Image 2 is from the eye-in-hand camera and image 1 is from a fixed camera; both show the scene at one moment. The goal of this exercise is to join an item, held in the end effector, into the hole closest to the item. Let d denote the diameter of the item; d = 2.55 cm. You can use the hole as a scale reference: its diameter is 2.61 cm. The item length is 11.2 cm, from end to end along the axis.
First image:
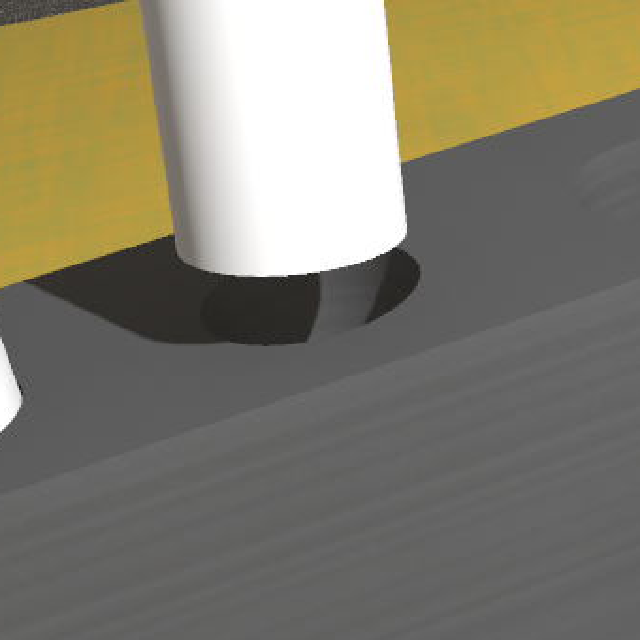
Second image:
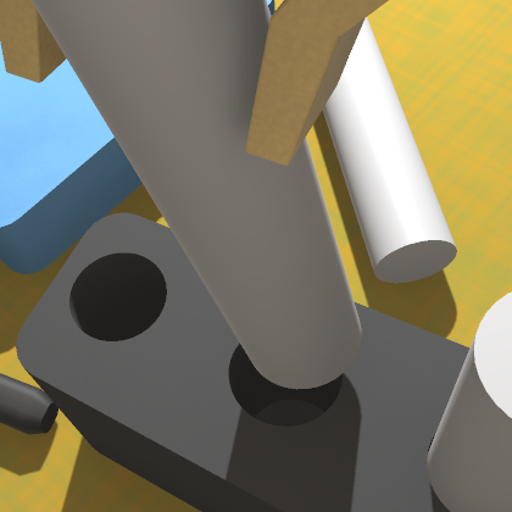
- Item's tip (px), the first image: [292, 238]
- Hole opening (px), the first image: [310, 291]
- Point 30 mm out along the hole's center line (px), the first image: [245, 46]
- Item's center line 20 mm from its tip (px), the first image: [270, 60]
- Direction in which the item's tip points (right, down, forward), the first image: [0.04, 0.89, 0.45]
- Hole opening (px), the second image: [284, 372]
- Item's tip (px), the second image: [302, 335]
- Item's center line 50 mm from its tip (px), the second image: [249, 215]
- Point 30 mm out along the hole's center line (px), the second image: [278, 316]
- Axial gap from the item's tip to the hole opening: 10 mm
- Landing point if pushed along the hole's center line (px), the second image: [303, 353]
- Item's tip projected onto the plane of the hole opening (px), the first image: [313, 315]
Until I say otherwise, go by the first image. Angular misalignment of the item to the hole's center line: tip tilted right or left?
Left
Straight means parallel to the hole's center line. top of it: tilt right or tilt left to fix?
left
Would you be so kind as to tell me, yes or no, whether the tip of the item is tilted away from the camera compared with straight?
No
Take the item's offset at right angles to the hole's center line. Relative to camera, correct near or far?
Far
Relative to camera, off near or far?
Near
